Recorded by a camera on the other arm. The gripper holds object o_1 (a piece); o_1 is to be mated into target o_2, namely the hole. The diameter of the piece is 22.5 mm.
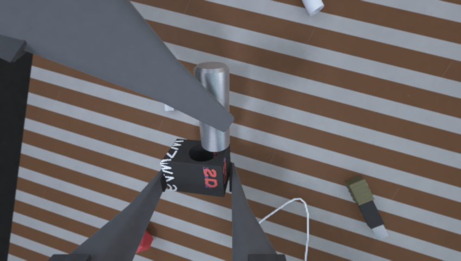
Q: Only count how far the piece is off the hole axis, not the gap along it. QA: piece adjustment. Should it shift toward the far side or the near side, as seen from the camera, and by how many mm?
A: Far side, 6 mm
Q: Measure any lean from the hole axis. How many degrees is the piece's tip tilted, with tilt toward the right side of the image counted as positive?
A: -1.5°
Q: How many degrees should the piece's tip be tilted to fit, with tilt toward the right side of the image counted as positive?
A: 1.5°
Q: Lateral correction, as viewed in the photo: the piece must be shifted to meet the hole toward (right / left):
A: Left
